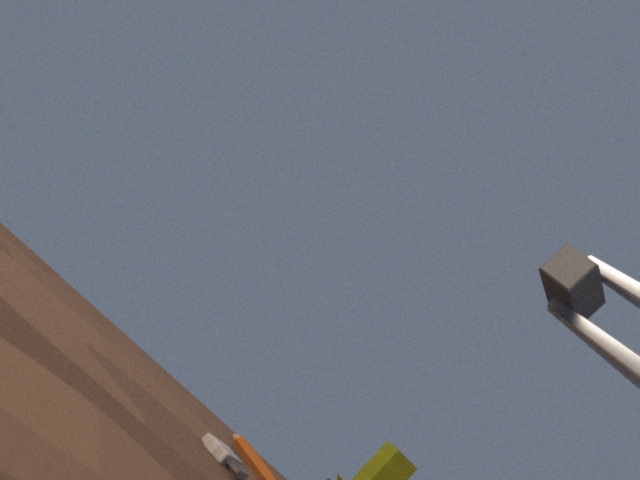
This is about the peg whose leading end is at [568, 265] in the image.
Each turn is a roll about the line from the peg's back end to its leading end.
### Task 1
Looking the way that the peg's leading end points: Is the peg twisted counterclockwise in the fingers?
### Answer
yes
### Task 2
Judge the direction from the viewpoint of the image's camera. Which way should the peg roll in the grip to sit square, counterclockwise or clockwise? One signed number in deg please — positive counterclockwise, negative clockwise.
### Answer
+7
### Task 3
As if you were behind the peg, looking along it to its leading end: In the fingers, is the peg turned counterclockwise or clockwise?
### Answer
counterclockwise
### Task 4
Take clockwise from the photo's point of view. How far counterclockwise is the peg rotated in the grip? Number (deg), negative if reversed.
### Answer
-7
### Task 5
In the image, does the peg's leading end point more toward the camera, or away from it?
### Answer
toward
